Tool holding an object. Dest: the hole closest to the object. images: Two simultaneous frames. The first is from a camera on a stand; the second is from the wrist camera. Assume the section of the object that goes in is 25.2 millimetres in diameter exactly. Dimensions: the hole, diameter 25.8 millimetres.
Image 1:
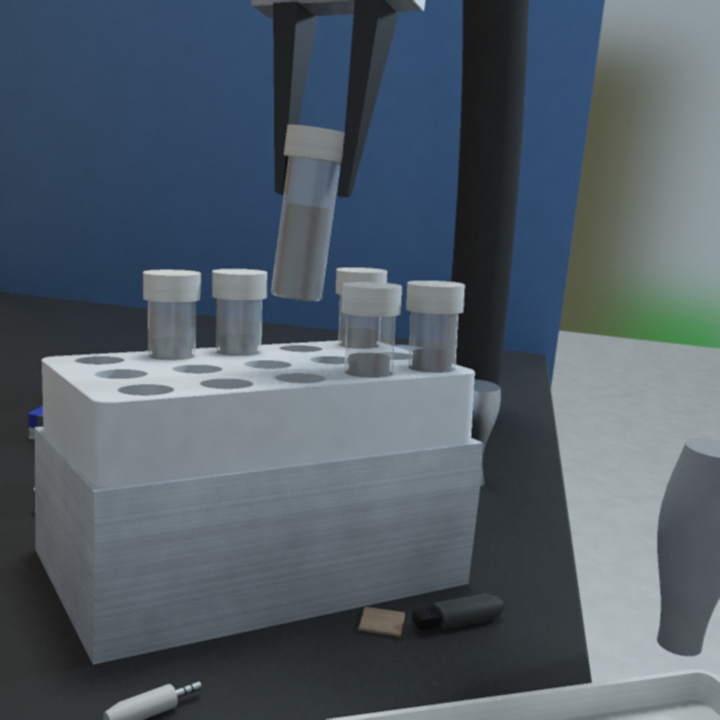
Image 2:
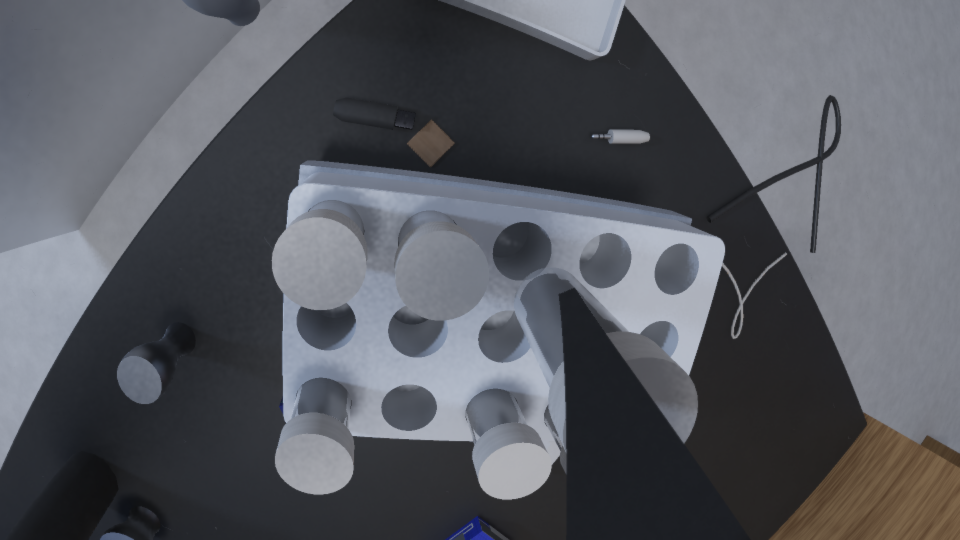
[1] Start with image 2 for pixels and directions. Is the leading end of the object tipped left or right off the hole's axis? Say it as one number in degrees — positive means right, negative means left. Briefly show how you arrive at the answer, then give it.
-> Leading end at x=548, y=301
10 mm back along its center line: x=555, y=310
If it were straight, that would be at x=557, y=311
The difference has a component of 2.7 px left
At about 2.82 px/mm, that's 2.7 / 2.82 = 1.0 mm
Its rear end leans asin(1.0 / 10) = 6° that way, so its leading end points right
So: +6
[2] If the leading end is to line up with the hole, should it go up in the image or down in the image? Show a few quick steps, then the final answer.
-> Leading end at x=548, y=301, hole at x=522, y=251
Gap along the axis ≈ 39.7 mm
Pushed straight in, it lands at x=519, y=268
Its miss has a component of 16.3 px down in the image
Scale that way ≈ 2.27 px/mm
Offset = 16.3 / 2.27 = 7.2 mm
So: Up
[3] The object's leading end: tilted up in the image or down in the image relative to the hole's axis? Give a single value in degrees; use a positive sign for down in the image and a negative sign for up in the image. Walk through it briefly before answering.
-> Leading end at x=548, y=301
10 mm back along its center line: x=555, y=310
If it were straight, that would be at x=557, y=311
The difference has a component of 1.5 px up in the image
At about 2.77 px/mm, that's 1.5 / 2.77 = 0.5 mm
Its rear end leans asin(0.5 / 10) = 3° that way, so its leading end points down in the image
So: +3
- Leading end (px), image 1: x=296, y=297
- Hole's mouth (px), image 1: x=300, y=378
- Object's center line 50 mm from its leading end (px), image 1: x=309, y=196
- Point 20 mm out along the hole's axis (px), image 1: x=301, y=338
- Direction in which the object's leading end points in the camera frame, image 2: [-0.09, -0.25, 0.96]
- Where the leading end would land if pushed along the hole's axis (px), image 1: x=294, y=375
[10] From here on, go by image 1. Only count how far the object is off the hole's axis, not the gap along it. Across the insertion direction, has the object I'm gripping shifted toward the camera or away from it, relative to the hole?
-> It has shifted away from the camera.
